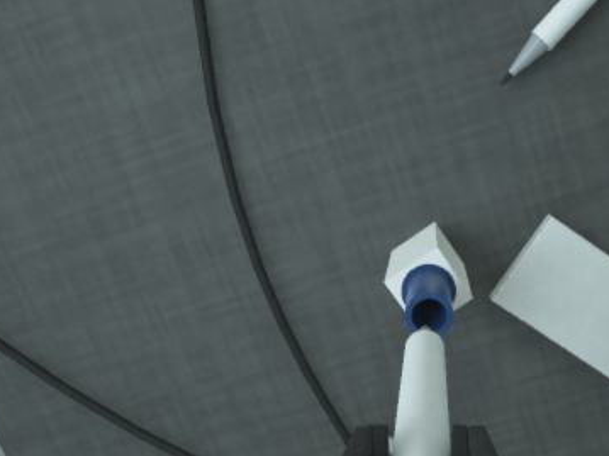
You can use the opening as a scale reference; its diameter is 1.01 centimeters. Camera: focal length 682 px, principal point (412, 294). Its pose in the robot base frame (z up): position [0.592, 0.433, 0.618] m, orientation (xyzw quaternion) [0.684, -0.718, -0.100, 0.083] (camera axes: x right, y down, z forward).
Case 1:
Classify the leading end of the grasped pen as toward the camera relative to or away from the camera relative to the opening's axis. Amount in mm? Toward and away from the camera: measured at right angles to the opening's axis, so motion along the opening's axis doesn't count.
away, 0.4 mm

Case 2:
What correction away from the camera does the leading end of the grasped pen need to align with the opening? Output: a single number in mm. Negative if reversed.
-0.4

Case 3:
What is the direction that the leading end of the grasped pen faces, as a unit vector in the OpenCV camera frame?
[0.03, -0.22, 0.97]

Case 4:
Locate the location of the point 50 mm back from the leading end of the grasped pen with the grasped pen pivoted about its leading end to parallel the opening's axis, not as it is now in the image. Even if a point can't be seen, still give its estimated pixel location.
(425, 402)

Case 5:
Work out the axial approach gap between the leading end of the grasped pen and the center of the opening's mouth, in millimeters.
8.4 mm

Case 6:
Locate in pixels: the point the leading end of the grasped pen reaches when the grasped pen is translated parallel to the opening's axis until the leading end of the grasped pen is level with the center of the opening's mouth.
(425, 317)

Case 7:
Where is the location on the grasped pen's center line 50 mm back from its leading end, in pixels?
(423, 393)

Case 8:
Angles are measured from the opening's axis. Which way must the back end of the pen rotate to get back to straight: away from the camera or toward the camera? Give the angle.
Away from the camera, 2.0°

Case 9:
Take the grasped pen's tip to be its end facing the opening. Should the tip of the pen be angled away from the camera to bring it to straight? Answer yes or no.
no

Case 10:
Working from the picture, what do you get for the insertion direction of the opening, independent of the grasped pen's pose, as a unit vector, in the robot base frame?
[0.00, 0.00, -1.00]

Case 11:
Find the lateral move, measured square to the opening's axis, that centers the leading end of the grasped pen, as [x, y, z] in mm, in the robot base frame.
[0.4, -1.1, 0.0]

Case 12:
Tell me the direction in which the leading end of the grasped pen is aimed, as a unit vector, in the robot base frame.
[-0.03, -0.01, -1.00]

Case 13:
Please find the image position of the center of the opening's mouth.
(429, 315)
